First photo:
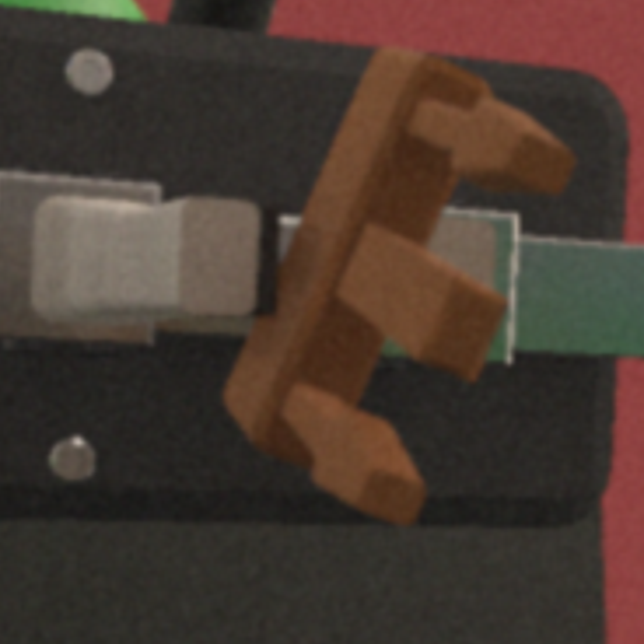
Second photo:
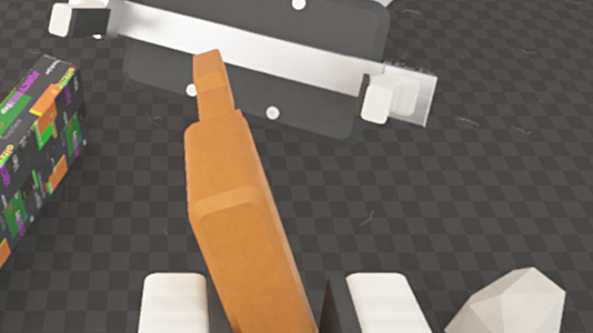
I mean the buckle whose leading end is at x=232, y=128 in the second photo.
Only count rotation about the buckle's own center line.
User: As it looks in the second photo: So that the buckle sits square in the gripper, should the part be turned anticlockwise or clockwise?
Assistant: clockwise
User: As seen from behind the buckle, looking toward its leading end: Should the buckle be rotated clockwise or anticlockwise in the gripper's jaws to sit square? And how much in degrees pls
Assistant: clockwise, 19°
